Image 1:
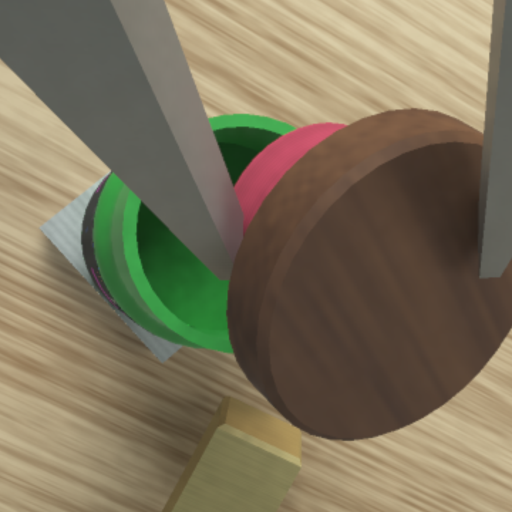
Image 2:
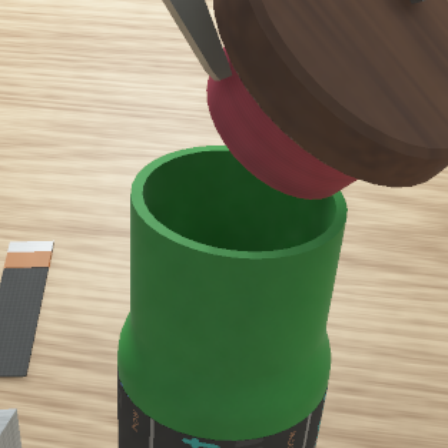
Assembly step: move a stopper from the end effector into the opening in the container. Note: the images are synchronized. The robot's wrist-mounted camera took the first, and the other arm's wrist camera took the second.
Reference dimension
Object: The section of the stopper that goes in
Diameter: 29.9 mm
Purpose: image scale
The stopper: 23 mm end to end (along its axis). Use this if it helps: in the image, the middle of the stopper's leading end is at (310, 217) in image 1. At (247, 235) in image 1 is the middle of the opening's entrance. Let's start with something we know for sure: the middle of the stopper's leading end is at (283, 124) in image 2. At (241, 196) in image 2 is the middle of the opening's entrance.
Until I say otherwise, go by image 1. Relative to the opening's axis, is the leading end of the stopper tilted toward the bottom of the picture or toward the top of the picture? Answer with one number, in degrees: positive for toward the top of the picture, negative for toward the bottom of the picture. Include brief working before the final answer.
Leading end at (310, 217)
20 mm back along its center line: (397, 285)
If it were straight, that would be at (352, 212)
The difference has a component of 73.2 px toward the bottom of the picture
At about 8.44 px/mm, that's 73.2 / 8.44 = 8.7 mm
Its tail end leans asin(8.7 / 20) = 26° that way, so its leading end points toward the top of the picture
=> +26
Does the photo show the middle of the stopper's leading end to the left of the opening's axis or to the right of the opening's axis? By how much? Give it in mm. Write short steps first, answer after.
Leading end at (310, 217), opening at (247, 235)
Gap along the axis ≈ 11.0 mm
Pushed straight in, it lands at (291, 219)
Its miss has a component of 44.9 px to the right
Scale that way ≈ 6.92 px/mm
Offset = 44.9 / 6.92 = 6.5 mm
=> Right, 6.5 mm
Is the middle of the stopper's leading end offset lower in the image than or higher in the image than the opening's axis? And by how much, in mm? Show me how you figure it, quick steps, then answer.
Leading end at (310, 217), opening at (247, 235)
Gap along the axis ≈ 11.0 mm
Pushed straight in, it lands at (291, 219)
Its miss has a component of 15.9 px toward the top of the picture
Scale that way ≈ 7.03 px/mm
Offset = 15.9 / 7.03 = 2.3 mm
=> Higher, 2.3 mm
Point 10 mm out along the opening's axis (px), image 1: (261, 234)
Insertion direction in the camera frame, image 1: [-0.35, -0.08, 0.93]
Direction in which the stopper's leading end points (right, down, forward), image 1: [-0.60, -0.49, 0.63]
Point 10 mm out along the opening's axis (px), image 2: (246, 139)
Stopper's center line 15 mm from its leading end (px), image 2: (340, 62)
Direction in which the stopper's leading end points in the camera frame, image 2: [-0.57, 0.40, 0.72]
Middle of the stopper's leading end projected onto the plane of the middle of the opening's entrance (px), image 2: (275, 187)
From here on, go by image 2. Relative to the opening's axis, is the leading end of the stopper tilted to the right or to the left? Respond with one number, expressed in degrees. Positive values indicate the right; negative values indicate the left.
-27
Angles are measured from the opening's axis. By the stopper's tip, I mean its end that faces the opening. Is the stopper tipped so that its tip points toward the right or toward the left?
Its tip points toward the left.
